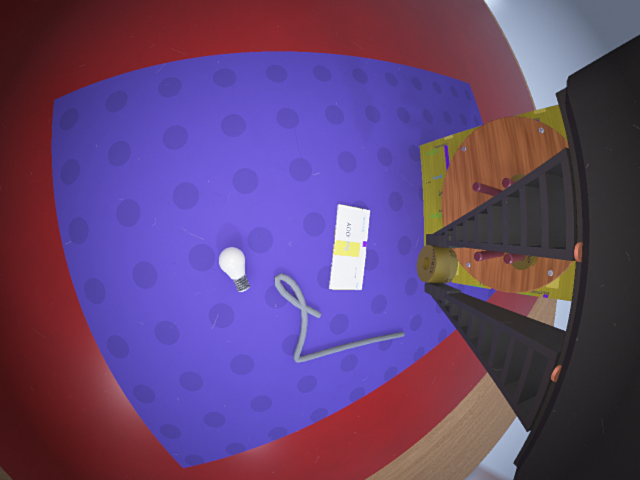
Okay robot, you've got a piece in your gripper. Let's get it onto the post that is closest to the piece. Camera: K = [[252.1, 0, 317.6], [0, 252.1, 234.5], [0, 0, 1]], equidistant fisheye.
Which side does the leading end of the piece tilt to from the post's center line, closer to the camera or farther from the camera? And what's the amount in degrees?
16° closer
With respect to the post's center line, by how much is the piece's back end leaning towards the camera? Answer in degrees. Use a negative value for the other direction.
-16
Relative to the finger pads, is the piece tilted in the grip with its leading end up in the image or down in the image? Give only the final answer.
down
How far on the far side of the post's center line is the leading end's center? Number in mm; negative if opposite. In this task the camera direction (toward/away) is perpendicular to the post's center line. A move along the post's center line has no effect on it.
1
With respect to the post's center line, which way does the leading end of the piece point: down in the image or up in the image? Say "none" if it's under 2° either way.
down
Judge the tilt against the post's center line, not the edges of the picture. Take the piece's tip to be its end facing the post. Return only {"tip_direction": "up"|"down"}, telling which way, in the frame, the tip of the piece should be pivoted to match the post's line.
{"tip_direction": "up"}
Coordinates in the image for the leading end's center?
[447, 265]
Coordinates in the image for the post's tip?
[477, 256]
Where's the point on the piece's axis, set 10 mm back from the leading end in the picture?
[435, 264]
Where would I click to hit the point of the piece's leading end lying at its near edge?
[458, 263]
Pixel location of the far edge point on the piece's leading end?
[437, 268]
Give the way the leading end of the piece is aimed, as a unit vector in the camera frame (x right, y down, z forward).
[0.98, 0.14, 0.12]
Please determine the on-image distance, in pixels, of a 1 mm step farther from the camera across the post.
1.0
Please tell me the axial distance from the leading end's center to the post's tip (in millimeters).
42
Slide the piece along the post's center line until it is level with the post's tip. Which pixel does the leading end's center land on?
[476, 260]
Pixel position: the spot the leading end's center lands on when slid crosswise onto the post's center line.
[447, 261]
